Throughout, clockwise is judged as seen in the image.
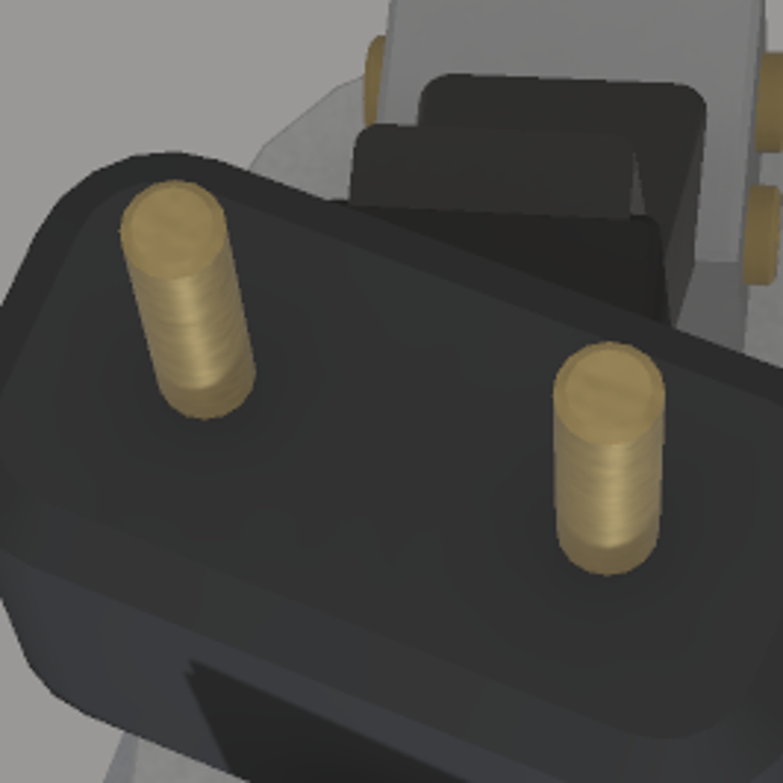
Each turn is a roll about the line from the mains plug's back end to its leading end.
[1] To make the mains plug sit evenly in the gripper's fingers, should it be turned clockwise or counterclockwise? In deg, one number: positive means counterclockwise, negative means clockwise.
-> 17
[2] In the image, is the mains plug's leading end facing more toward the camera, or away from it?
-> Toward
